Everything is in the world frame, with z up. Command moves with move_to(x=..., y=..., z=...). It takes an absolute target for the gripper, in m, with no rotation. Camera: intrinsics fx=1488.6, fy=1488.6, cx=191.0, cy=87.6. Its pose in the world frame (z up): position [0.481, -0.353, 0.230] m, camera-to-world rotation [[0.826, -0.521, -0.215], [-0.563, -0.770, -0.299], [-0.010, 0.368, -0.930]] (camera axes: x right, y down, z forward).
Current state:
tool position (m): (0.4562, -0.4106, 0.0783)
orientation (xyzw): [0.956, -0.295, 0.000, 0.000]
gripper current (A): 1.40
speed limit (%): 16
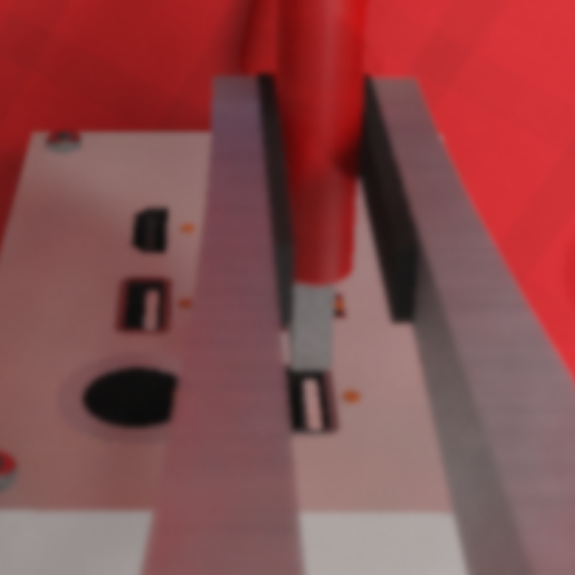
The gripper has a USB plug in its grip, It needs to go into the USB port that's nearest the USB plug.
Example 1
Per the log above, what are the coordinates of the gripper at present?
(0.4562, -0.4106, 0.0783)
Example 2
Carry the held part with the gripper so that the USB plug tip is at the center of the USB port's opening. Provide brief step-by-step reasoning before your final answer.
Now at (0.4562, -0.4106, 0.0783)
Move by (-0.0042, -0.0059, 0.0001)
x: 0.4562 - 0.0042 = 0.4520
y: -0.4106 - 0.0059 = -0.4165
z: 0.0783 + 0.0001 = 0.0784
Answer: move_to(x=0.4520, y=-0.4165, z=0.0784)
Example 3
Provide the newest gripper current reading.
1.40 A
